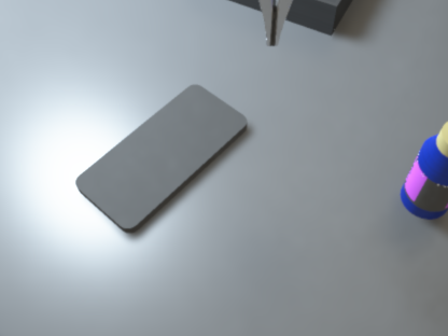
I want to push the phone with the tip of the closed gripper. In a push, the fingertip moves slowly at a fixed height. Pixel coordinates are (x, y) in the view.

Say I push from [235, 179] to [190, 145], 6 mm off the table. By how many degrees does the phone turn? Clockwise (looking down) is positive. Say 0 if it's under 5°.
-16
